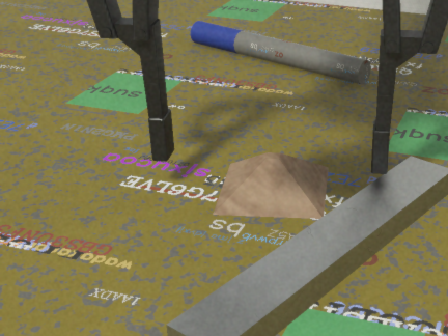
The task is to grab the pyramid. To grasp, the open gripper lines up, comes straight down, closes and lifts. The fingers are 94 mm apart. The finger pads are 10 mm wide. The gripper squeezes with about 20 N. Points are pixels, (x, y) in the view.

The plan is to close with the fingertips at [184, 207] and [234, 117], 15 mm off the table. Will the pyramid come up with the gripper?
No
